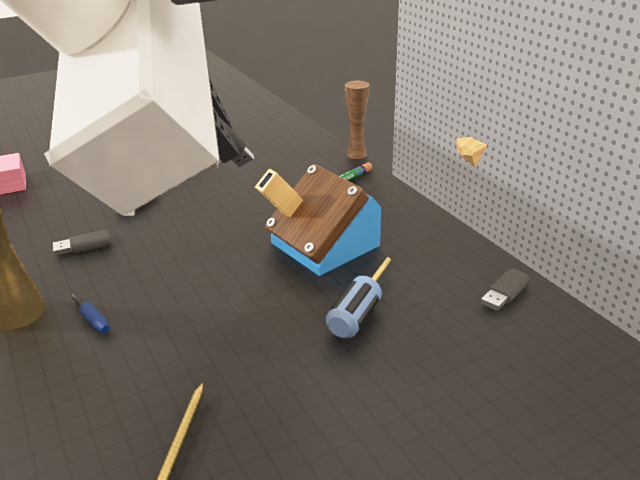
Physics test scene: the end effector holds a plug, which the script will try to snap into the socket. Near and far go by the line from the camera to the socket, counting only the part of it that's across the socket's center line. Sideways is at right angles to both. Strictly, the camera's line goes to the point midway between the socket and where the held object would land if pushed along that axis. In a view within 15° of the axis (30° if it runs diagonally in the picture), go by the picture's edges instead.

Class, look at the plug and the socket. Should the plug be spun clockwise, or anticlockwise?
anticlockwise

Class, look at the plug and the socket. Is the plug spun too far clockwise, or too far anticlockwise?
clockwise

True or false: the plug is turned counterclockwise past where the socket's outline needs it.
False
